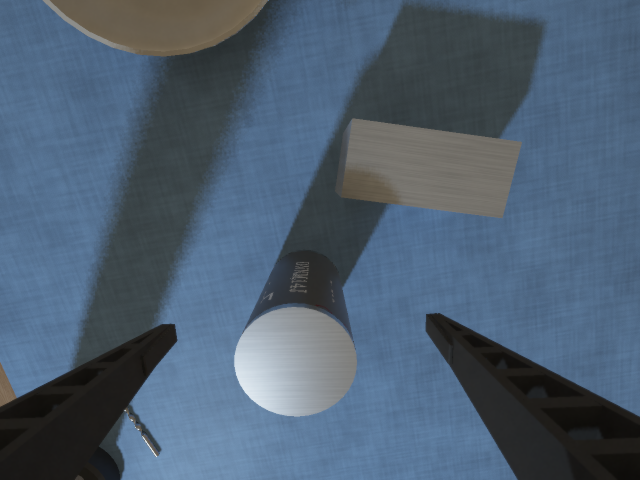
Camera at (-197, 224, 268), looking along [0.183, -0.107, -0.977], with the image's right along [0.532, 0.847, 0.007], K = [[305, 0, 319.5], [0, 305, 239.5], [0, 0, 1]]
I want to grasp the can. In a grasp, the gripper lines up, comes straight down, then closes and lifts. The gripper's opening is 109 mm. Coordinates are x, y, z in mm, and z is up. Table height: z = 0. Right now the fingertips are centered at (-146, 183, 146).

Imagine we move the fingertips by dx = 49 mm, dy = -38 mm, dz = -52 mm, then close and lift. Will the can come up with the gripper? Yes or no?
No
